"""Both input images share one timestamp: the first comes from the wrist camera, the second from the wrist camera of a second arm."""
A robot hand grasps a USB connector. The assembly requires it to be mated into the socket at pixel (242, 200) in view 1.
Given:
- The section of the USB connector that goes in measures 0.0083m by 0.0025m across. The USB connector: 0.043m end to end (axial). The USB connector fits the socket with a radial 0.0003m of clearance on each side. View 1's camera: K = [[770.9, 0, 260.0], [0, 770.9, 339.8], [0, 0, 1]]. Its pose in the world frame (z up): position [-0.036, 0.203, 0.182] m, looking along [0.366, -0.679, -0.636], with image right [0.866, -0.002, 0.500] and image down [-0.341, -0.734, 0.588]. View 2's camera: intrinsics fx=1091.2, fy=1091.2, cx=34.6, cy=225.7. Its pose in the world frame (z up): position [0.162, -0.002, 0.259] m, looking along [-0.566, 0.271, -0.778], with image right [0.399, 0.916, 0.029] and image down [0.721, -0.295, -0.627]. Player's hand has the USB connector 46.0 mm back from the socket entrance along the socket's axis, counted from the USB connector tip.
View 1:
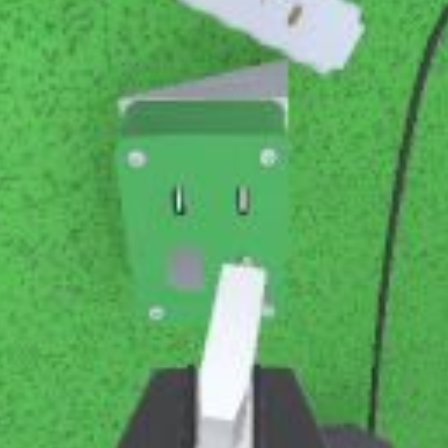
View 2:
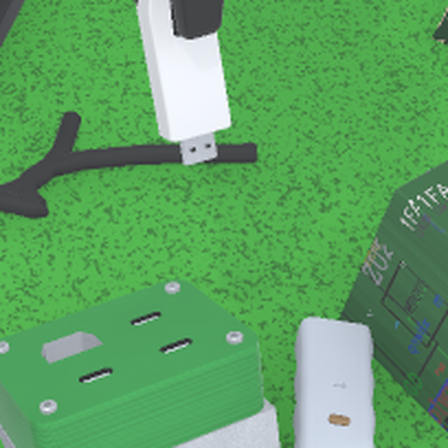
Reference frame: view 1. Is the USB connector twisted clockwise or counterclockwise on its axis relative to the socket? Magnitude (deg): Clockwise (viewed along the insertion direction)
clockwise, 6.0°

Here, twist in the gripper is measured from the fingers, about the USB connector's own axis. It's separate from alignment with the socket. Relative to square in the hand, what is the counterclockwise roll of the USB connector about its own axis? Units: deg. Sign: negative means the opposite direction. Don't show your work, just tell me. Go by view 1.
-6.0
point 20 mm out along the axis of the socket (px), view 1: (243, 246)

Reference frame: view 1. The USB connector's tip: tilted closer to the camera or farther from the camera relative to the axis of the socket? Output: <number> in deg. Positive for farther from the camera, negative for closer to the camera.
-0.1
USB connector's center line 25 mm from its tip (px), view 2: (182, 55)

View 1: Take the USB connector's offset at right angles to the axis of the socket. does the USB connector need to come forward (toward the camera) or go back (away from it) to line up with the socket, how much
back, 12 mm

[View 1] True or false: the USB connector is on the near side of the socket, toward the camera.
True
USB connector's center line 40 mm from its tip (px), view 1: (218, 421)
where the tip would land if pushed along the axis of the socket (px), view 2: (219, 330)
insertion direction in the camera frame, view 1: [-0.02, -0.68, 0.73]
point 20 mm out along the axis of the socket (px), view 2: (166, 274)
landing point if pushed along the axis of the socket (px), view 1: (244, 158)
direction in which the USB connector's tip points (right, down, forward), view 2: [0.21, 0.93, 0.30]
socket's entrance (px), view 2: (176, 345)
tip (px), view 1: (245, 273)
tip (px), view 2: (200, 160)
